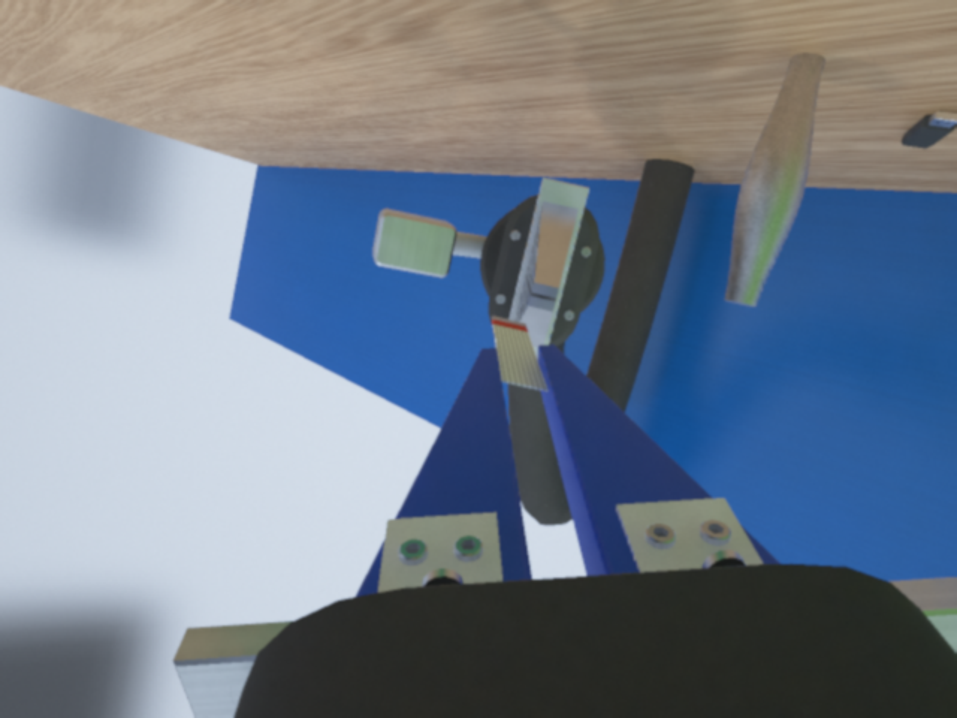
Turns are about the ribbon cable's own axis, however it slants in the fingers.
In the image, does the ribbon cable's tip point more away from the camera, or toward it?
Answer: away
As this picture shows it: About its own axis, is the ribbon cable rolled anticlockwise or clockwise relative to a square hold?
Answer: clockwise
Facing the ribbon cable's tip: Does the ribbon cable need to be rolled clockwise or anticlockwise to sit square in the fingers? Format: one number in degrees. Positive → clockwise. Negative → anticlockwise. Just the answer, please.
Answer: 16
